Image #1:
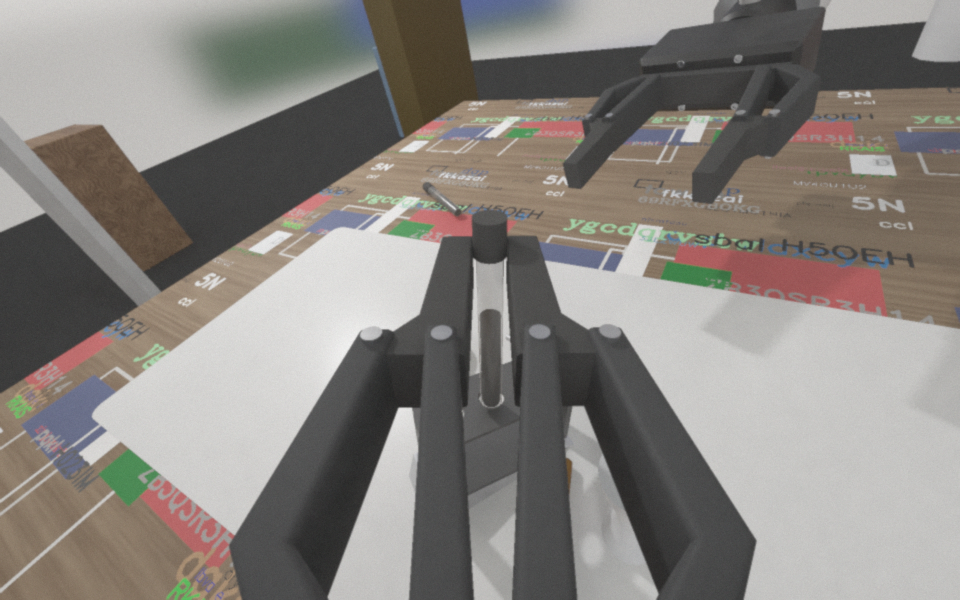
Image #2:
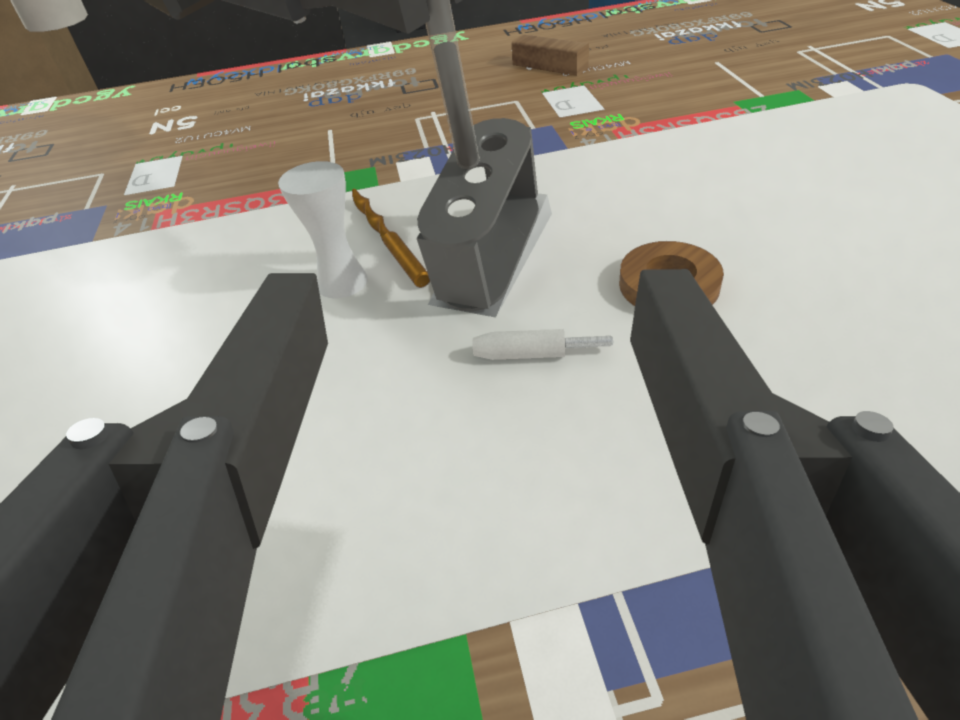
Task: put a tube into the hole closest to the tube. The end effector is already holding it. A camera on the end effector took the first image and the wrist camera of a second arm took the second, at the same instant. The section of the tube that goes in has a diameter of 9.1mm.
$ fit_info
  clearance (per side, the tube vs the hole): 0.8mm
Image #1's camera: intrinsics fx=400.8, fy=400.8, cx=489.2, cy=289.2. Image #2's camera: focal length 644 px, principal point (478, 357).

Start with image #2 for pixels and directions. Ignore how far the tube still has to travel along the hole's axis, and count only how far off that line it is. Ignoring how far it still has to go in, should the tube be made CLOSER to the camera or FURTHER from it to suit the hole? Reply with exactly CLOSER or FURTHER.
CLOSER

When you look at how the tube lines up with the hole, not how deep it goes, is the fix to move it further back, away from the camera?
No

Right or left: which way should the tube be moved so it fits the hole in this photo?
right

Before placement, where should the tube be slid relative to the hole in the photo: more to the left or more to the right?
It should be slid more to the right.

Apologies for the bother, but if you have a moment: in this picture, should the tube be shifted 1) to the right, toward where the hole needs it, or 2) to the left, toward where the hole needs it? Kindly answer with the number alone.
1
